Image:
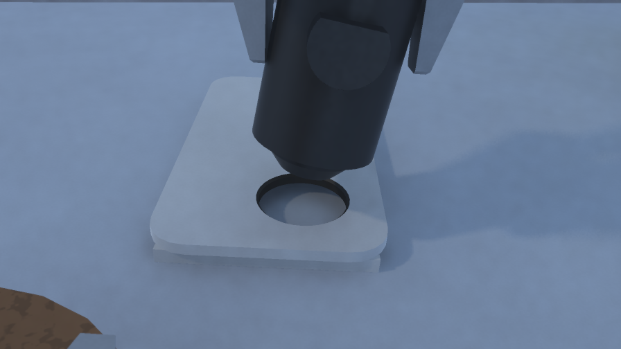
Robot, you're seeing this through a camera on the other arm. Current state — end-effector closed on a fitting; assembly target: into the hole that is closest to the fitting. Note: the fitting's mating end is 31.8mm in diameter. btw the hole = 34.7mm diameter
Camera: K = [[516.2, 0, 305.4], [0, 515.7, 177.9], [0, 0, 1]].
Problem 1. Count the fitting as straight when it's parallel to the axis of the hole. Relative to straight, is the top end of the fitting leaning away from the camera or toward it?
It leans 6 degrees away from the camera.

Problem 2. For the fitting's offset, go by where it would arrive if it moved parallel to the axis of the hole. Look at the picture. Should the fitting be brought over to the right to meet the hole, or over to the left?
left

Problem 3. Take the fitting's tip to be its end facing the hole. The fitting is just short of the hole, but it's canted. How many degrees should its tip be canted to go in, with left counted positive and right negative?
-10°

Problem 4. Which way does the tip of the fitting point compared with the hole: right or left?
Left

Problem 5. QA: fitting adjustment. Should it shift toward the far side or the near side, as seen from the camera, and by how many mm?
Far side, 3 mm

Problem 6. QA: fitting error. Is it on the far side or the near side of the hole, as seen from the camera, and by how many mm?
Near side, 3 mm

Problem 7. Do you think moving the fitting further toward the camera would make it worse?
Yes
